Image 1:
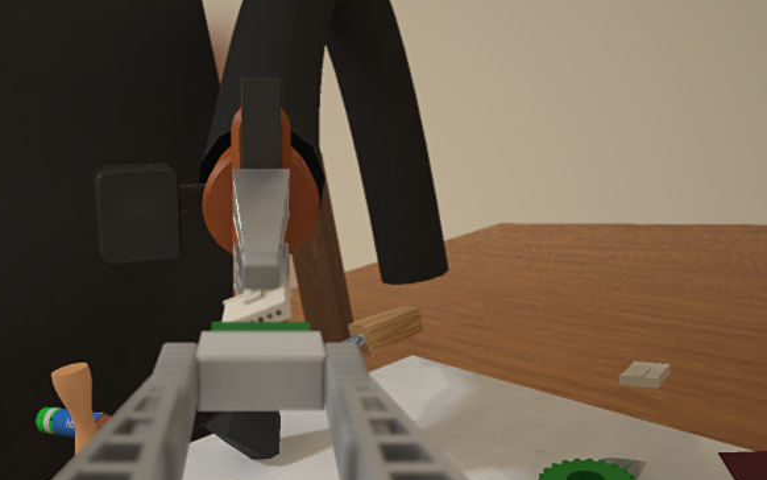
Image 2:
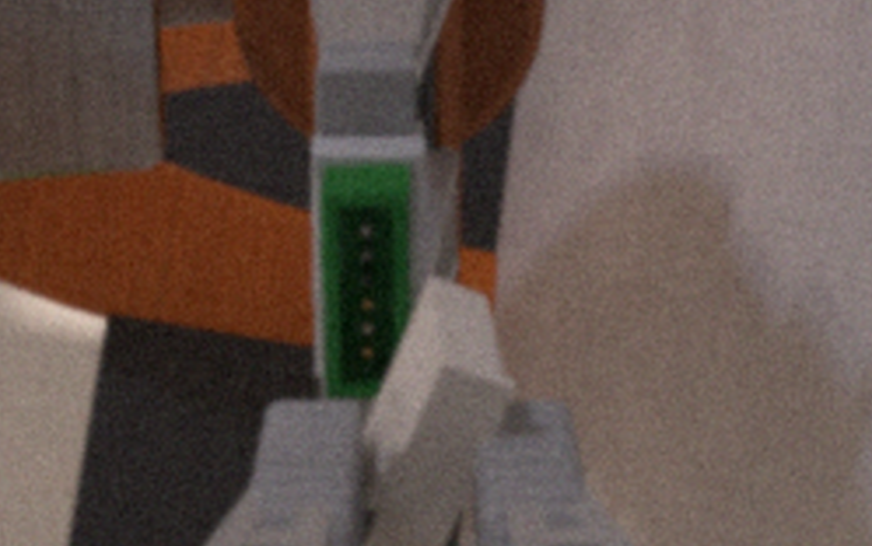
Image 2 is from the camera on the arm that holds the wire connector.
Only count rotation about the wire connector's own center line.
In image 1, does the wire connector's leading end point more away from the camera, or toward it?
Toward
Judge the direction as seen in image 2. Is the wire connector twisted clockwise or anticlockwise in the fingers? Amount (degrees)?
Clockwise, 22.3°
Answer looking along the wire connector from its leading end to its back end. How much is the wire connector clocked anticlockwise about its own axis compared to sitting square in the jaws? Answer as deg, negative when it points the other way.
+22.3
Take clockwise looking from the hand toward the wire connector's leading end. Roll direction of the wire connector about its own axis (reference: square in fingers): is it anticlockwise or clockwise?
Clockwise
